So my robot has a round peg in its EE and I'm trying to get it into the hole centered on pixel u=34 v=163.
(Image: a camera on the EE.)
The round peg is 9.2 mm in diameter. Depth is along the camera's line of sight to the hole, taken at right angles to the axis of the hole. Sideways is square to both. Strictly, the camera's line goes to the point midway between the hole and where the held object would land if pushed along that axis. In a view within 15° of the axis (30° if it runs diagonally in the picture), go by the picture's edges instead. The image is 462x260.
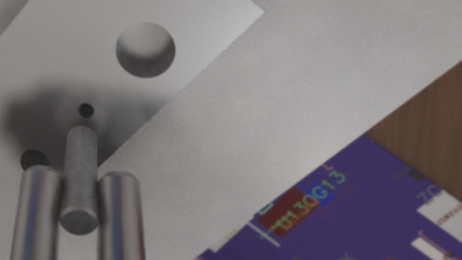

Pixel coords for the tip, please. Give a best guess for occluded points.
(82, 137)
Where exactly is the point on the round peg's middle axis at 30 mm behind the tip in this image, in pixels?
(78, 217)
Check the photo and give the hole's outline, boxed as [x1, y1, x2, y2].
[20, 149, 49, 176]
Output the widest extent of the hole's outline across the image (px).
30 px
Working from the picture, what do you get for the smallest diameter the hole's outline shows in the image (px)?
26 px
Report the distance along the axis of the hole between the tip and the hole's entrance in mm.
2.6 mm
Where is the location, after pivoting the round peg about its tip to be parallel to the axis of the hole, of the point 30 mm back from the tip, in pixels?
(62, 199)
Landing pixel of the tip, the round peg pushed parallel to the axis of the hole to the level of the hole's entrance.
(83, 133)
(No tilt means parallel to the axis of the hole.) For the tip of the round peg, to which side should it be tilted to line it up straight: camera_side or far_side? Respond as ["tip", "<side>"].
["tip", "far_side"]
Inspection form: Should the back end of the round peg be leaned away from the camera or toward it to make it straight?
The back end should be leaned 6° toward the camera.
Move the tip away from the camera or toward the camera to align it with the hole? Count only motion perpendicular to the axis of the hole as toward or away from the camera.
Away
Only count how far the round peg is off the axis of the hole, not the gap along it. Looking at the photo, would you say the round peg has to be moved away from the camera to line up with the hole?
Yes
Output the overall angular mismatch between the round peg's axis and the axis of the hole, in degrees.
12 degrees
